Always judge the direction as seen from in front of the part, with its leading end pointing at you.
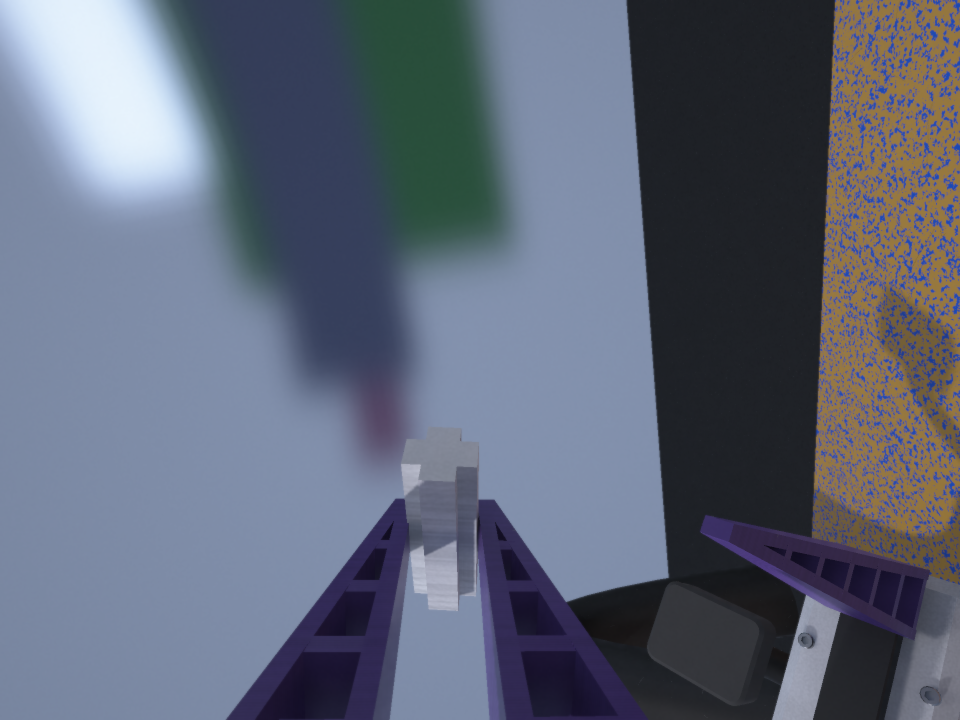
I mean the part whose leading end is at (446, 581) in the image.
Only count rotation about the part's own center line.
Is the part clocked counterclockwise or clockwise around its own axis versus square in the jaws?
Counterclockwise
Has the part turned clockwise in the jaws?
No
